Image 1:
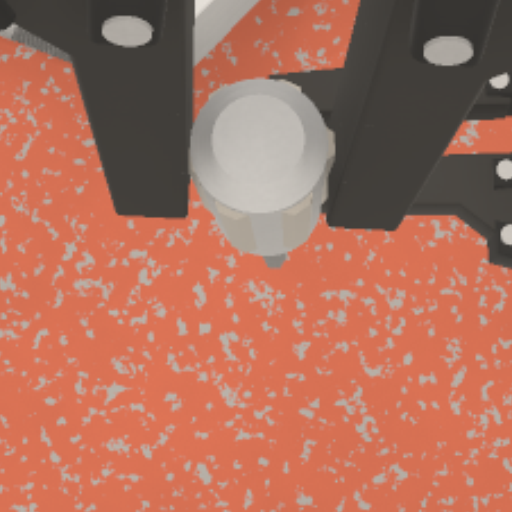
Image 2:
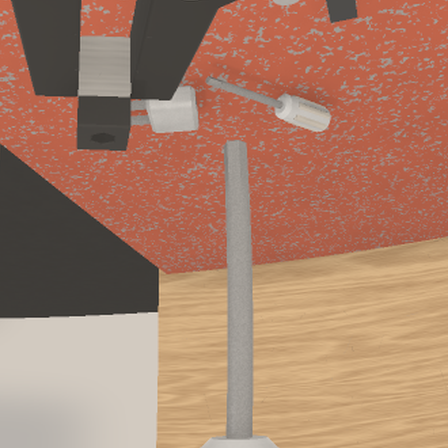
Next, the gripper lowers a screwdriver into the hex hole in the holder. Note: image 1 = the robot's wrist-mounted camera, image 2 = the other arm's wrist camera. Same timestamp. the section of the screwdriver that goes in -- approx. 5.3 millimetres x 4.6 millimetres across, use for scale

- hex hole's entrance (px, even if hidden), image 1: [267, 127]
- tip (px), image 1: [274, 257]
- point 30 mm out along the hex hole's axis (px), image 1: [275, 90]
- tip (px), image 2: [234, 143]
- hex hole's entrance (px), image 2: [102, 139]
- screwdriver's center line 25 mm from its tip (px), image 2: [239, 253]
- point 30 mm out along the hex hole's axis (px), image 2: [99, 271]
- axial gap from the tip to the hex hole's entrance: 0 mm
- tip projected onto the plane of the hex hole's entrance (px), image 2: [234, 141]
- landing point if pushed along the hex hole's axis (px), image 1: [274, 258]
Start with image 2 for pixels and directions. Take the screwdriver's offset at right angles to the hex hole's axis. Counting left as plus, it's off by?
-30 mm
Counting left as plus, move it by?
30 mm
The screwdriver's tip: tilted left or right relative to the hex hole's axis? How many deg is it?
1 degree right
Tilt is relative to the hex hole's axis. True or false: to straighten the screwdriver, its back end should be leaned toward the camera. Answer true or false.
true
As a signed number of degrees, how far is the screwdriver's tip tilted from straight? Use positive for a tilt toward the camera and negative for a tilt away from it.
+5°
